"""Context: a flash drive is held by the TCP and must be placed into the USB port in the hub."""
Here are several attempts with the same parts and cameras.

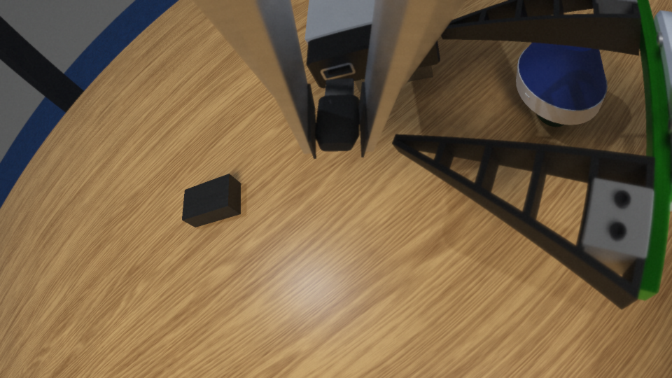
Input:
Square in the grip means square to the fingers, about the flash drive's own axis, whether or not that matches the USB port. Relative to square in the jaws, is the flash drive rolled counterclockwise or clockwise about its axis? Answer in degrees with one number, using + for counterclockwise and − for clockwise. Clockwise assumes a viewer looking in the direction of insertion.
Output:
4

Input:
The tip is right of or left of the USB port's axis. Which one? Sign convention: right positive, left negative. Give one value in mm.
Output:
1

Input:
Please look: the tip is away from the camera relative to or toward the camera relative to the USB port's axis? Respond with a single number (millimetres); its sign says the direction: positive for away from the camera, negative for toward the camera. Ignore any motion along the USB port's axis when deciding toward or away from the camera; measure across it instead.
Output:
3

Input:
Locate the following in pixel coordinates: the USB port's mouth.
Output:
(337, 71)

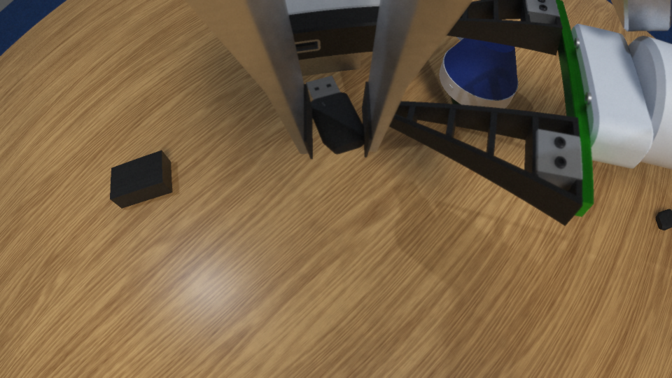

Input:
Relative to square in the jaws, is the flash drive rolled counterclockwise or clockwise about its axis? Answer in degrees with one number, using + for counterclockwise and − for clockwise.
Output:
0

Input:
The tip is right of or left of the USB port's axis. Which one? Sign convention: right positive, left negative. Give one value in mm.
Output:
3

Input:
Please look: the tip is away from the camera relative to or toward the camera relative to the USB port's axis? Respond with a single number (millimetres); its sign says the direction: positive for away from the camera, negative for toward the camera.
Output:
0

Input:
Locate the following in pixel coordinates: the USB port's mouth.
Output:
(305, 46)

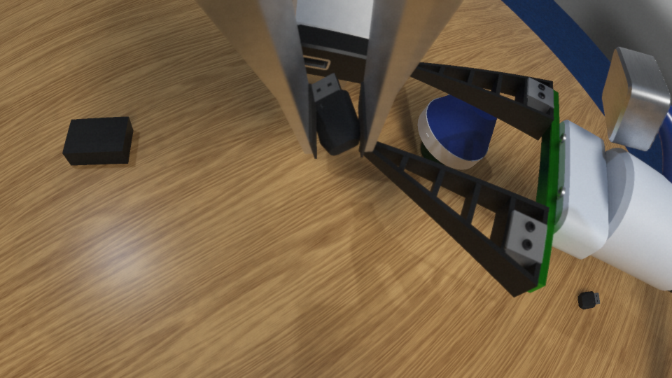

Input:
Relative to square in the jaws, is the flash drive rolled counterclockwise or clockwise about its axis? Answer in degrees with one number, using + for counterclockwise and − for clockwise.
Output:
24

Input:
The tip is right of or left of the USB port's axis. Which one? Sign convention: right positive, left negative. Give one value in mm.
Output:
4

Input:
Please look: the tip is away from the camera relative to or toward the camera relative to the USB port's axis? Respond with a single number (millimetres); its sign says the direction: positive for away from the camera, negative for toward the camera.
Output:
-3

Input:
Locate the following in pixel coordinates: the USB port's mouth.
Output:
(314, 62)

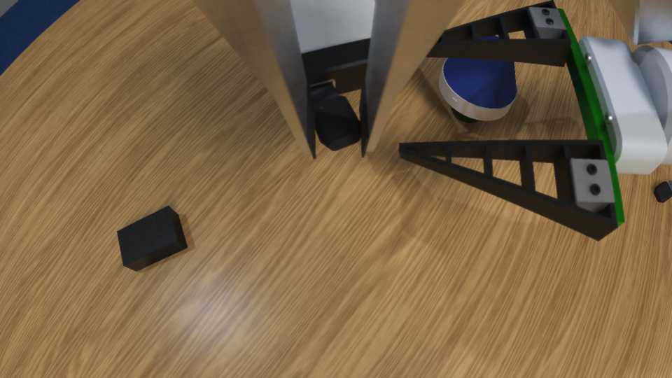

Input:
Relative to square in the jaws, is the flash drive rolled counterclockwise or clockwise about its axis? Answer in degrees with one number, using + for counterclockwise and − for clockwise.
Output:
14

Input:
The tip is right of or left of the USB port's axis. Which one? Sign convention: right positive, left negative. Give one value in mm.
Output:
0

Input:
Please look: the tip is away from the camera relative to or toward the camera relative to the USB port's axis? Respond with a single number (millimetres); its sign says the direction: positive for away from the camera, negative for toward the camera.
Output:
0

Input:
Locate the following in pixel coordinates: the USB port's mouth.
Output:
(319, 88)

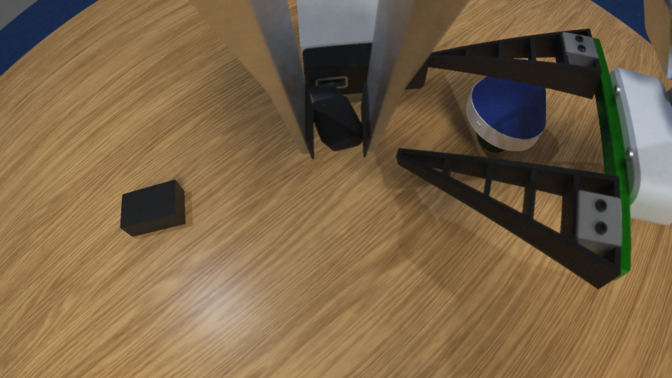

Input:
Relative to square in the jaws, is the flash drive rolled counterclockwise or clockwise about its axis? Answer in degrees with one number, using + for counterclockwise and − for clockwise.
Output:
2

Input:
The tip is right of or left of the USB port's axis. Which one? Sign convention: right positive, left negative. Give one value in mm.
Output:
-5

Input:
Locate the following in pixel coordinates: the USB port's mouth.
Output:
(331, 83)

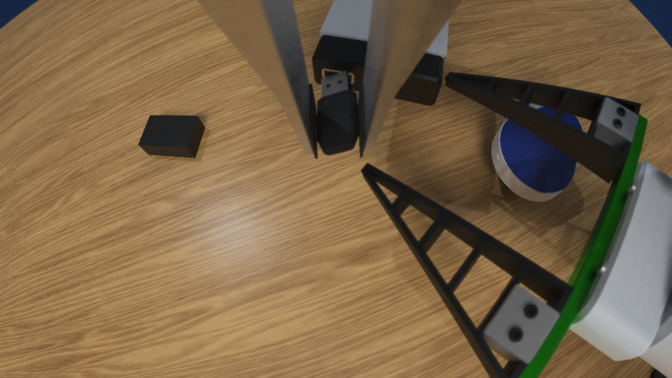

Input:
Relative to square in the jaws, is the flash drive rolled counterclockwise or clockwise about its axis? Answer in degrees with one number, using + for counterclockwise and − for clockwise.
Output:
23

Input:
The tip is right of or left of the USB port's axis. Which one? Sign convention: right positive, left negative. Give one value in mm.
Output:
-1

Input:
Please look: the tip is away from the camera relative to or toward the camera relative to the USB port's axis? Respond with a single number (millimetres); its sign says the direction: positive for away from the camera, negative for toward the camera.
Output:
-2

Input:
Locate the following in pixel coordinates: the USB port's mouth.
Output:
(337, 76)

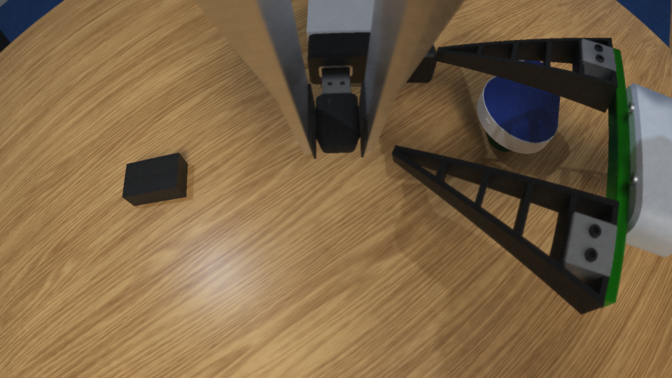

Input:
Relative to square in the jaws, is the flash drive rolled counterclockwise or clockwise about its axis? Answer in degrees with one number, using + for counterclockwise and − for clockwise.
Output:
0

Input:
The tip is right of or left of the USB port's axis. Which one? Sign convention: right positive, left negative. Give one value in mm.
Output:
0

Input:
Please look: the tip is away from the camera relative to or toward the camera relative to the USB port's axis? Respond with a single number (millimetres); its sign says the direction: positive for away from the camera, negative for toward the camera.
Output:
0

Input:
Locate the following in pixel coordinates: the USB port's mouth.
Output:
(335, 71)

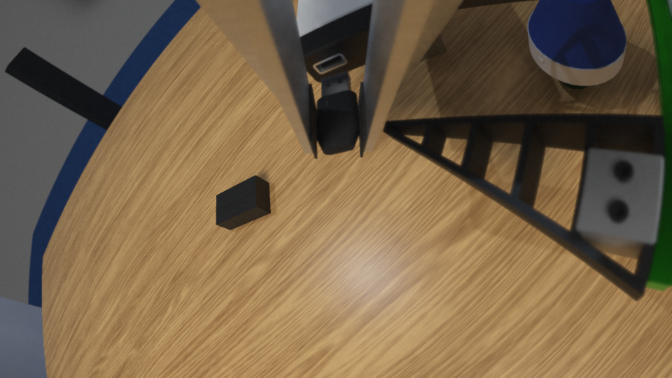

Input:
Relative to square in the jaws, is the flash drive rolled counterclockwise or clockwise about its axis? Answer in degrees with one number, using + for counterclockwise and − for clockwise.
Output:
20

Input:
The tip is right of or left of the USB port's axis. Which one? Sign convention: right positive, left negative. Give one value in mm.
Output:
2

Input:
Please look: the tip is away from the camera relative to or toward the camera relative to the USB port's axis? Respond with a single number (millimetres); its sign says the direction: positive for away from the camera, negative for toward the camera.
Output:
4

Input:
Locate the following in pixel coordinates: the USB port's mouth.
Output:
(330, 64)
